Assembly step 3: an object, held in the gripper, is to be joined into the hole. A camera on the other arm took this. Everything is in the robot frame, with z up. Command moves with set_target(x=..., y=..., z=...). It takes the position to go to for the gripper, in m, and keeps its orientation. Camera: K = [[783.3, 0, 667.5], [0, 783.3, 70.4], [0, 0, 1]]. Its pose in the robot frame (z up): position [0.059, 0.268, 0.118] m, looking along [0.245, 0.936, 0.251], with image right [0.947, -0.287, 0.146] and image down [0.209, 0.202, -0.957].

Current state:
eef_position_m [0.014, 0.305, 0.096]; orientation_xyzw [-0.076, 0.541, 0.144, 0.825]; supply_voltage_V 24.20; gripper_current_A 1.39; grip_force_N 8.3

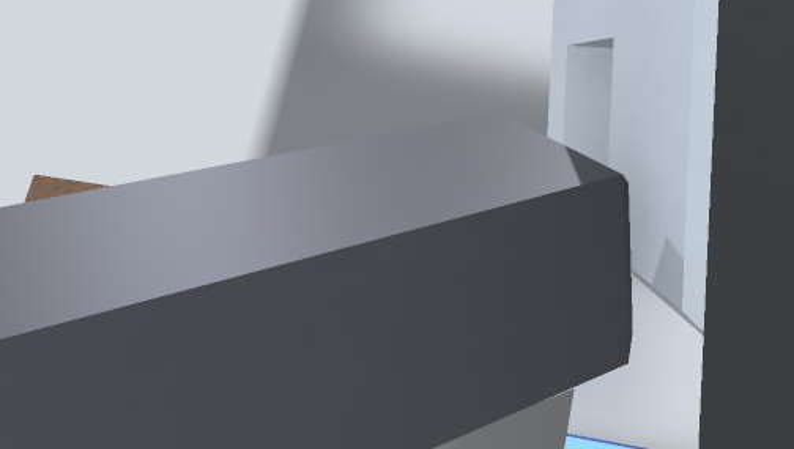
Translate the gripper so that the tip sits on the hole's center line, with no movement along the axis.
set_target(x=0.012, y=0.315, z=0.104)
